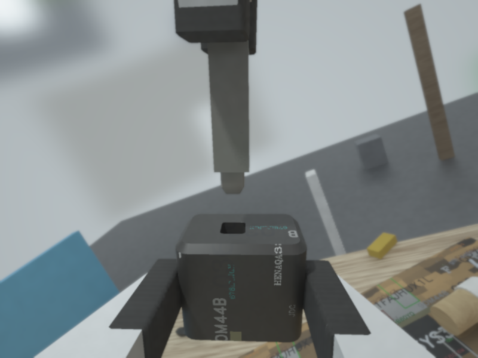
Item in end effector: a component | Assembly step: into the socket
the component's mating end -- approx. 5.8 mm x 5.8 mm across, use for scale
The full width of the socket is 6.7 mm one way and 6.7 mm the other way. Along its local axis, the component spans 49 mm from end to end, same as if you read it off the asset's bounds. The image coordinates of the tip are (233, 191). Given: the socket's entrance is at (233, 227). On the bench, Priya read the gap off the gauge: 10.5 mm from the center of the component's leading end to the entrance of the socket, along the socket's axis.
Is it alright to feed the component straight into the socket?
Yes. It's lined up and straight, so slide it straight in.
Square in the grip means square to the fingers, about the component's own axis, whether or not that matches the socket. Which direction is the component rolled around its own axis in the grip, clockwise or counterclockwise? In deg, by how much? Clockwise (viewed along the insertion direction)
Counterclockwise, 6°
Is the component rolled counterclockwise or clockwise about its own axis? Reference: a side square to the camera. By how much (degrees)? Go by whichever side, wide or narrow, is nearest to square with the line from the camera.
Clockwise, 4°
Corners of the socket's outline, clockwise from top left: (222, 222), (245, 222), (245, 233), (219, 233)
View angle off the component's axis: 70°
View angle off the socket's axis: 62°
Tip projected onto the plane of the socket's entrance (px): (234, 227)
